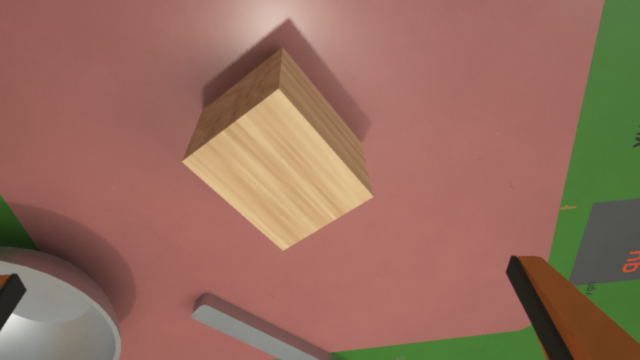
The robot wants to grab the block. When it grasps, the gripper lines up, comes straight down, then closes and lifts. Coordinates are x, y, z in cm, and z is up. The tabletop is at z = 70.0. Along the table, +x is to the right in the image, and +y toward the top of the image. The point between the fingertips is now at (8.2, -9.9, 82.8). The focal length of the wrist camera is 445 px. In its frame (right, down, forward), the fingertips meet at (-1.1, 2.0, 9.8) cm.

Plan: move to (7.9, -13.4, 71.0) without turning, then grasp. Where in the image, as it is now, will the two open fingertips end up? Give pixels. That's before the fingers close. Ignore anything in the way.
(168, 144) and (391, 137)

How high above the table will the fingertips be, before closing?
1.0 cm

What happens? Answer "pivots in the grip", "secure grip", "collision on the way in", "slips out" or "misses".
secure grip

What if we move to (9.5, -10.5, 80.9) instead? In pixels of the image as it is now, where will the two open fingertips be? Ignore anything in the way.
(117, 238) and (523, 224)

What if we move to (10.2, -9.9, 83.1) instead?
(109, 290) and (602, 271)
